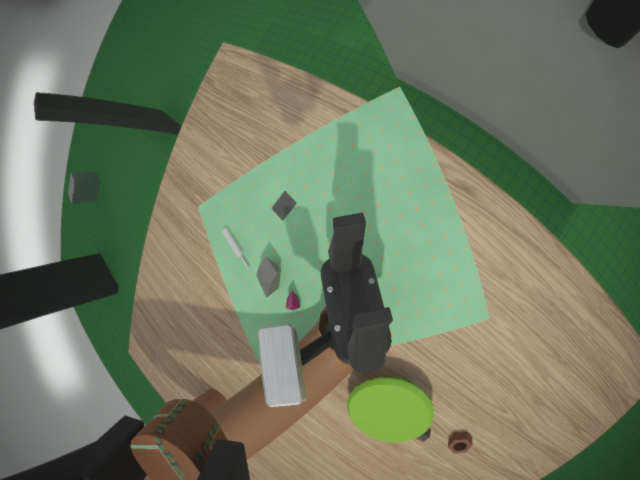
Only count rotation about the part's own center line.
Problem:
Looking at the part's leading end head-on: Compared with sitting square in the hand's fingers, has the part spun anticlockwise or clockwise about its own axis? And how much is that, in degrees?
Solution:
Clockwise, 20 degrees
